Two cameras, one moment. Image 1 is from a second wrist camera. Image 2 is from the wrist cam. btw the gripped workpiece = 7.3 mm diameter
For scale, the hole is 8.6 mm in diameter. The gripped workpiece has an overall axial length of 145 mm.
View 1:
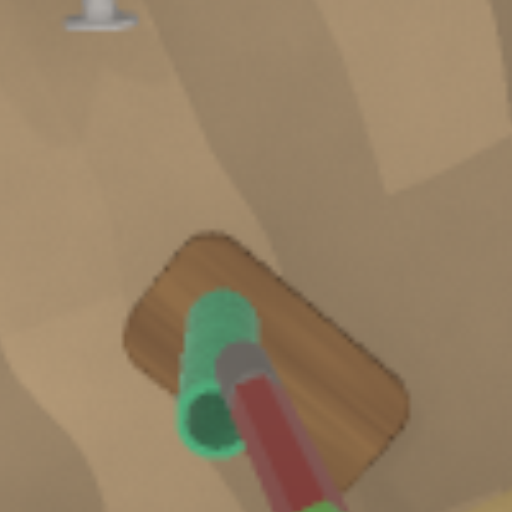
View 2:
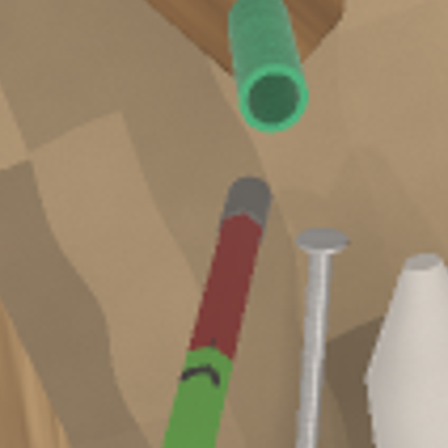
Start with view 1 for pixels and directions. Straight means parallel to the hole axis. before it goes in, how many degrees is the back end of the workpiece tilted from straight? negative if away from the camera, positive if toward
+2°

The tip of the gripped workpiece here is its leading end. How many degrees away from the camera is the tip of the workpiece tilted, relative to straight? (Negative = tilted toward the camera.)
2°

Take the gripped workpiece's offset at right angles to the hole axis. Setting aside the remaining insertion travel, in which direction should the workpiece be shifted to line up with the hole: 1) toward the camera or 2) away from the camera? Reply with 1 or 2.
2

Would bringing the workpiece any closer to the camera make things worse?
Yes

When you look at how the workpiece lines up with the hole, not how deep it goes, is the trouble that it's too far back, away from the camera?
No

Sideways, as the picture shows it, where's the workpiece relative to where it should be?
Too far right

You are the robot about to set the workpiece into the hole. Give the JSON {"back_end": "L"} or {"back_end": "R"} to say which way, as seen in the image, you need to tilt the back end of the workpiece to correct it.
{"back_end": "L"}
